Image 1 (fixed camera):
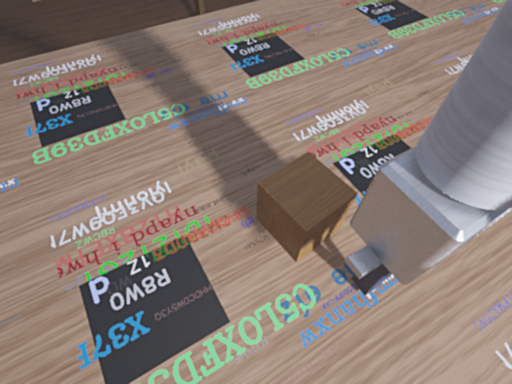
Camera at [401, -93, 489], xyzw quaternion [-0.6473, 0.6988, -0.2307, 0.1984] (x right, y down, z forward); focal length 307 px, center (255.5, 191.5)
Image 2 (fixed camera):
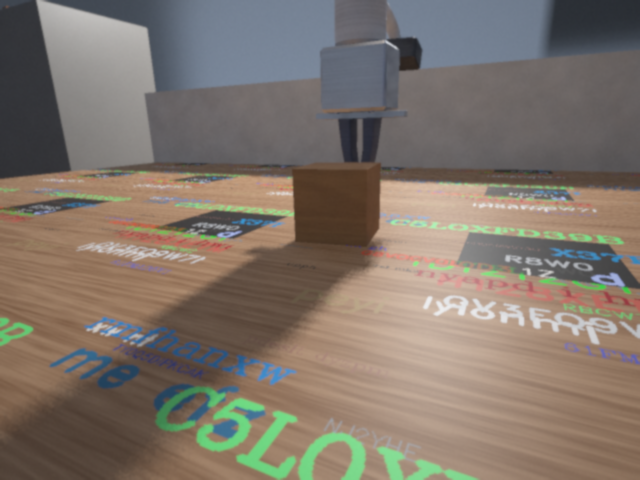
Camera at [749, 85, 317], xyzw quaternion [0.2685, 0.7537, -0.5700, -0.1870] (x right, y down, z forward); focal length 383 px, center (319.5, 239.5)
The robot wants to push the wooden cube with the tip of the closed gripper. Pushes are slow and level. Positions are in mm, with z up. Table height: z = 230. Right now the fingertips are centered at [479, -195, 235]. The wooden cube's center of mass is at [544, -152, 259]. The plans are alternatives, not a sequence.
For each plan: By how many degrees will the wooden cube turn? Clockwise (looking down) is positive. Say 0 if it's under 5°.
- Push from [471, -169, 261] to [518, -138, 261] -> 22
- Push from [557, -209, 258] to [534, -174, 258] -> 23
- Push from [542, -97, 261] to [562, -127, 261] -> 26
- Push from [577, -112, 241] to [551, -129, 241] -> -7
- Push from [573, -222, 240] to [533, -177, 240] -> 27
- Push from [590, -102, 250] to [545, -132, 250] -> -15
